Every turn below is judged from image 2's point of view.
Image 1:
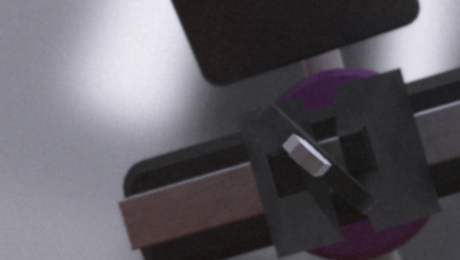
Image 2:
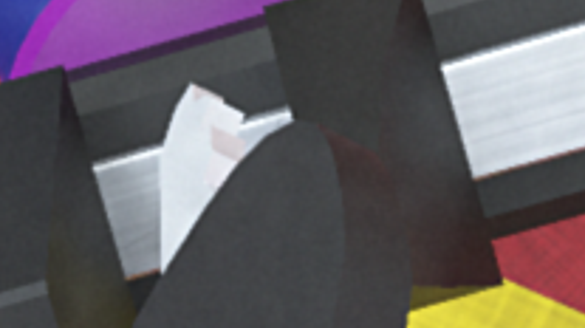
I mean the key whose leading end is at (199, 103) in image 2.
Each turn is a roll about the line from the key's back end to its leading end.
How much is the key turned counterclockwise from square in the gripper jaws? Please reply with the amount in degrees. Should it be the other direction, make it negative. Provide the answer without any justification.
-31
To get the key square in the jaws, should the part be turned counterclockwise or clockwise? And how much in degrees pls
31° counterclockwise
